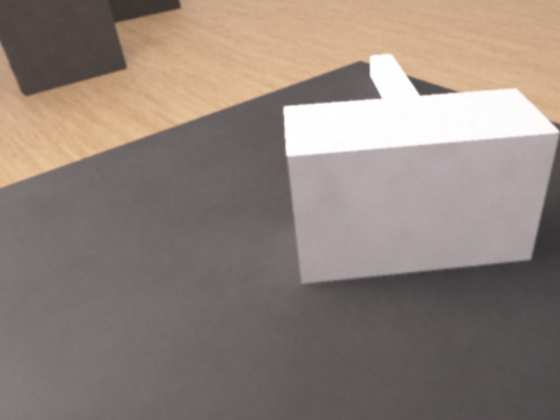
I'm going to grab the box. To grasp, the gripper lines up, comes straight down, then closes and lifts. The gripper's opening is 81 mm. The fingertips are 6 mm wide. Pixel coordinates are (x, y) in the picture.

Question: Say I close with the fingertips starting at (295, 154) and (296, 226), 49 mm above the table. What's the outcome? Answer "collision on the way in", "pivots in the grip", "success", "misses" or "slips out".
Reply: success
